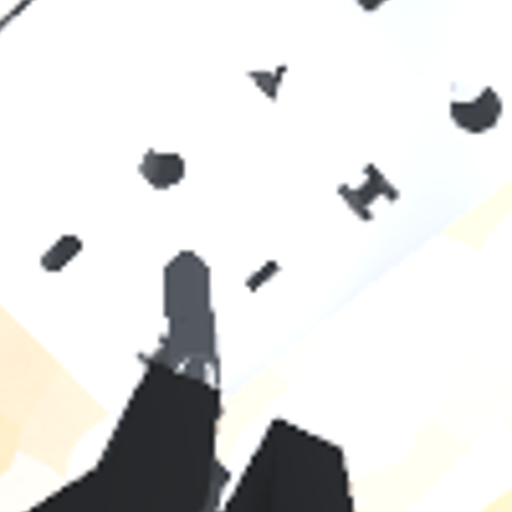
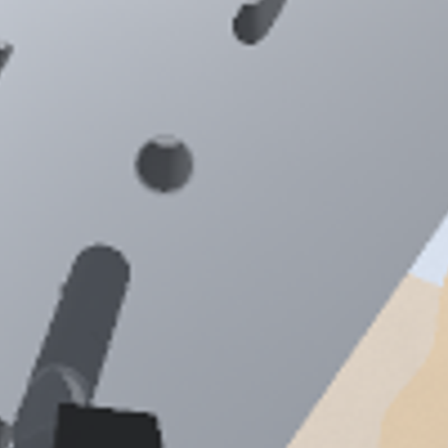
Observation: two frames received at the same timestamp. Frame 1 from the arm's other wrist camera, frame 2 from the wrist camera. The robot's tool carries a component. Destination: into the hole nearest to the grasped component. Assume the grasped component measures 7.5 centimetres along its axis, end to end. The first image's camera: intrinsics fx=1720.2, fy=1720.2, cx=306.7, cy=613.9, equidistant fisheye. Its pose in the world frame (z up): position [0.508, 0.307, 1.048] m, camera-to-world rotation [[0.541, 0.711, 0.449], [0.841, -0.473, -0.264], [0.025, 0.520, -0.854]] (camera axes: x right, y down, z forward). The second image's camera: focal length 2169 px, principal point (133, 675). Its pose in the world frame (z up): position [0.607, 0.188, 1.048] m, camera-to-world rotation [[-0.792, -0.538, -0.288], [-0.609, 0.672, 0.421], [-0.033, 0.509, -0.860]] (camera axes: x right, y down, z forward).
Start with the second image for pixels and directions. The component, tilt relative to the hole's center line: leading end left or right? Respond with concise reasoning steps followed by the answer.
Leading end at (101, 270)
30 mm back along its center line: (63, 382)
If it were straight, that would be at (87, 384)
The difference has a component of 23.6 px left
At about 10.87 px/mm, that's 23.6 / 10.87 = 2.2 mm
Its rear end leans asin(2.2 / 30) = 4° that way, so its leading end points right
Answer: right

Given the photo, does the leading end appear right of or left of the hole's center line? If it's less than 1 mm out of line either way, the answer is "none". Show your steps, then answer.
Leading end at (101, 270), hole at (164, 166)
Gap along the axis ≈ 39.0 mm
Pushed straight in, it lands at (116, 157)
Its miss has a component of 49.0 px left
Scale that way ≈ 8.37 px/mm
Offset = 49.0 / 8.37 = 5.9 mm
Answer: left
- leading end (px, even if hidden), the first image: (186, 271)
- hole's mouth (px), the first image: (162, 167)
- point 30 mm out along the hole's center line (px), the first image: (150, 229)
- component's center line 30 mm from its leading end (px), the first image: (193, 364)
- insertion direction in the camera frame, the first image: [-0.02, -0.52, 0.85]
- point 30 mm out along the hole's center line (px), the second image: (159, 251)
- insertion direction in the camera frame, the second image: [0.03, -0.51, 0.86]
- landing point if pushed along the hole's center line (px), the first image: (196, 184)

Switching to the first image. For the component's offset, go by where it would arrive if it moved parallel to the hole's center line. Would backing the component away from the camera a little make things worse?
Yes
